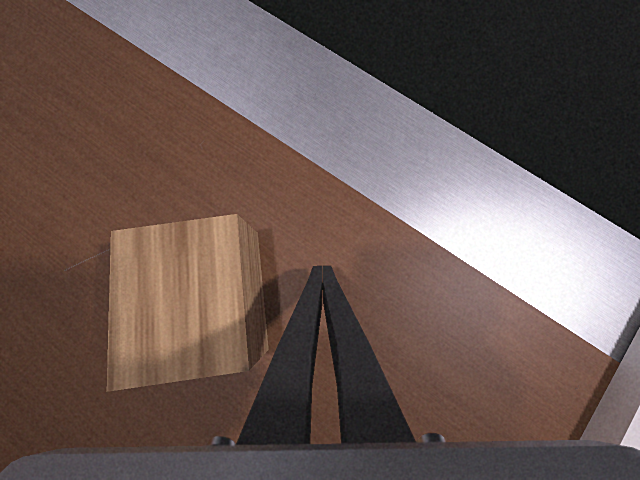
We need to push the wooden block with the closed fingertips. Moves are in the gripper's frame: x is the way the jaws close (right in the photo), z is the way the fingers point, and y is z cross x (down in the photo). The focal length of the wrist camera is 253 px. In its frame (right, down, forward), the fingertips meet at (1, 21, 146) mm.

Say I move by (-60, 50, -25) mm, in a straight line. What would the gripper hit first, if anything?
The wooden block

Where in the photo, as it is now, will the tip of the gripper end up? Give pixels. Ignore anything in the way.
(212, 383)
